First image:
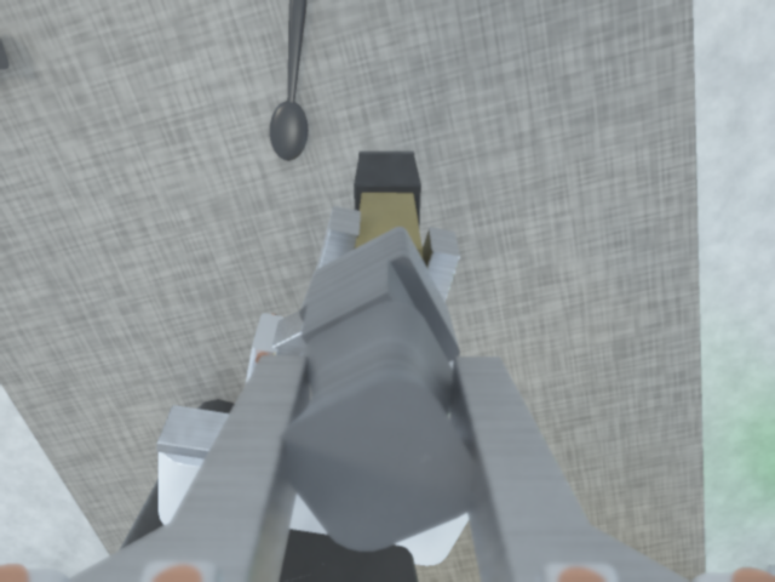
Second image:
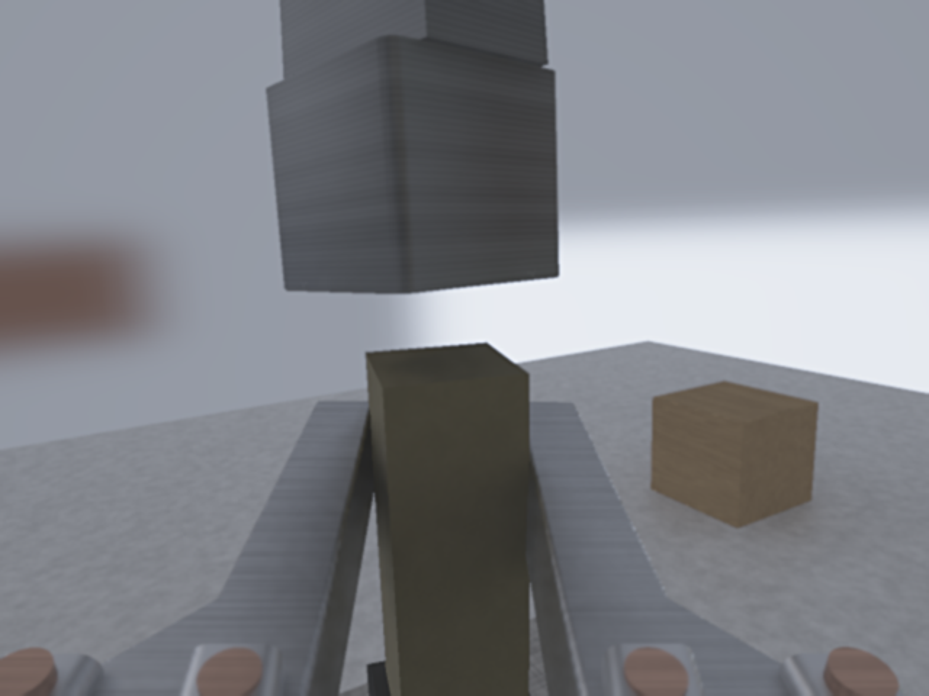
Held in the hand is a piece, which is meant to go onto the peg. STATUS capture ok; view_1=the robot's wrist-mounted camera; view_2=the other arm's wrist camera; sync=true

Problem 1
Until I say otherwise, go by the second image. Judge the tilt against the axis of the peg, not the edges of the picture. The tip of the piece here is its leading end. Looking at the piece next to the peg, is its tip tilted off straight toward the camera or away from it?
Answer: Its tip is tilted off toward the camera.
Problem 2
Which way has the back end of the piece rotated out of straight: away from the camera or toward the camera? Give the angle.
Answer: Away from the camera, 5.1°
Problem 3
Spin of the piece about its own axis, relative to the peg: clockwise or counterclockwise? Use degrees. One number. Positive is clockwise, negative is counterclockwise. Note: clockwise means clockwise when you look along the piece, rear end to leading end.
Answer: -28.8
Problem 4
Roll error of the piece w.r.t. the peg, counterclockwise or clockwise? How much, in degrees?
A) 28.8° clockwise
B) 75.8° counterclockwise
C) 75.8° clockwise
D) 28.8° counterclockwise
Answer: D
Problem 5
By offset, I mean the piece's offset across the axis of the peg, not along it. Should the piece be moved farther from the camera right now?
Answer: No
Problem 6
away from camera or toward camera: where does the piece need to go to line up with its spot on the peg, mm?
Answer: toward camera, 1 mm
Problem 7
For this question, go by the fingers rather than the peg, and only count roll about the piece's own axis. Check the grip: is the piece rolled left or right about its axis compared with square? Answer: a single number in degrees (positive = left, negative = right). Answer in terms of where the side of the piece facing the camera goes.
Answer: -28.8
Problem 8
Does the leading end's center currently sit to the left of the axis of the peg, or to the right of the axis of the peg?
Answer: Left
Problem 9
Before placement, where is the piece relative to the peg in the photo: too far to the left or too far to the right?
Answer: It's too far to the left.
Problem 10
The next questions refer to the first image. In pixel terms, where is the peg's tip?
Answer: (388, 279)
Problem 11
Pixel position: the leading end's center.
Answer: (381, 292)
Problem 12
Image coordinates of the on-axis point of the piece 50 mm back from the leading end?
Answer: (380, 402)
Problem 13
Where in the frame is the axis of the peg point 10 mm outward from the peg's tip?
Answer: (388, 296)
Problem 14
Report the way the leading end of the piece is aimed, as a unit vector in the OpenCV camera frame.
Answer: [0.00, -0.37, 0.93]
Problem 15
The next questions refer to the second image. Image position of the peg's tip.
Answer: (441, 361)
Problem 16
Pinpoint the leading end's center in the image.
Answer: (421, 284)
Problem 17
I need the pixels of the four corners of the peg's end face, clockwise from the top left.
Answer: (364, 352), (487, 341), (529, 373), (382, 388)
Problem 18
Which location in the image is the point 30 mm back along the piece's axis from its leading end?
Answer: (406, 27)
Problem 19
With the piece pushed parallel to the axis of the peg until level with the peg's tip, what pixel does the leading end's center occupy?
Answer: (424, 360)
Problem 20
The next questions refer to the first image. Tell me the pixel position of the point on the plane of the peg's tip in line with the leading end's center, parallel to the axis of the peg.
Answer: (381, 275)
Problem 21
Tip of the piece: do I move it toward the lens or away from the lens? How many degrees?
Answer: Toward the lens, 5.2°
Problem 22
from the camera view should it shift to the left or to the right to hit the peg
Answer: to the right
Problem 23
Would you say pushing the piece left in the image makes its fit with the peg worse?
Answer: Yes
